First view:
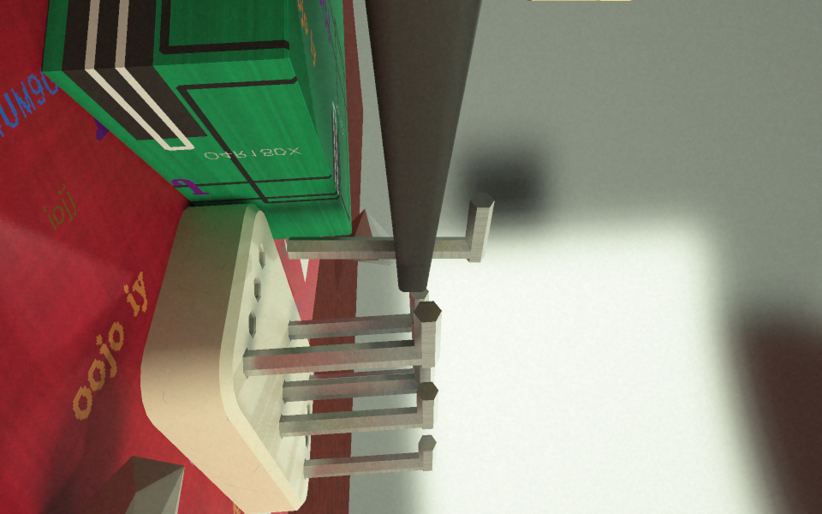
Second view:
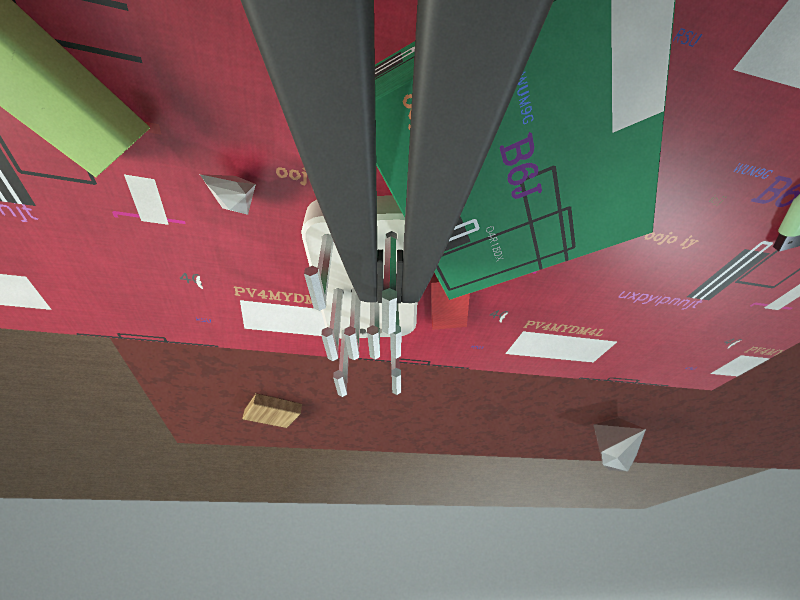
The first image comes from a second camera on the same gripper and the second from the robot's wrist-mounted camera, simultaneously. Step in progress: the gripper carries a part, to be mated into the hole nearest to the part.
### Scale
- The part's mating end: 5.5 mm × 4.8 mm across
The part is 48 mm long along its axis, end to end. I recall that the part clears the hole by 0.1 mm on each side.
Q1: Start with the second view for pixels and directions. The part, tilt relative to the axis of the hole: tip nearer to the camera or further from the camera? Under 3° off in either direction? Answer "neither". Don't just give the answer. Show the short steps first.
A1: If it were straight, the part would be seen about 38° from end-on
It's seen about 40° from end-on
Its tail end leans 40 - 38 = 2° further from the camera, so its tip points nearer to the camera
Final answer: neither
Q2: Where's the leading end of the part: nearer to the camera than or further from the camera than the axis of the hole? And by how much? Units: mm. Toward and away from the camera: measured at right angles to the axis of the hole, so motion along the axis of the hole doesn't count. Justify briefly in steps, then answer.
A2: The second view: tip at (390, 240), hole at (391, 236)
The first view: tip at (288, 248), hole at (262, 256)
Let g be the gap along the axis, d the offset away from the second view's camera, and s the offset to the right in the second view
s ≈ -0.6 mm
In the second view it looks 1.8 mm out along the axis: 0.6 g + 0.8 d = 1.8
In the first view it looks 6.4 mm out along the axis: 0.97 g + 0.19 d + 0.15 s = 6.4
Solving: g = 7.3 mm, d = -3.2 mm
Final answer: 3.2 mm nearer
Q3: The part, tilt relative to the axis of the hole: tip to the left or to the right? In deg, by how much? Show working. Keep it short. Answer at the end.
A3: Tip at (390, 240)
30 mm back along its center line: (389, 291)
If it were straight, that would be at (393, 289)
The difference has a component of 3.7 px to the left
At about 2.59 px/mm, that's 3.7 / 2.59 = 1.4 mm
Its tail end leans asin(1.4 / 30) = 3° that way, so its tip points to the right
Final answer: 3° right
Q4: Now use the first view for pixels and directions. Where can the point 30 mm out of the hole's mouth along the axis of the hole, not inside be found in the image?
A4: (382, 248)
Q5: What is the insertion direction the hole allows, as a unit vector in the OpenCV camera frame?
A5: [-1.00, 0.06, -0.02]
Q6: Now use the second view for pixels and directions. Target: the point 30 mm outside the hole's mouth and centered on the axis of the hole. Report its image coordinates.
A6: (394, 281)
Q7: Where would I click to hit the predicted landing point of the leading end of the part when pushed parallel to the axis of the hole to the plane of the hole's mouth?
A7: (390, 231)
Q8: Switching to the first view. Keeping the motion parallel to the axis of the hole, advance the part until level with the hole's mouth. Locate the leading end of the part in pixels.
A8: (258, 249)
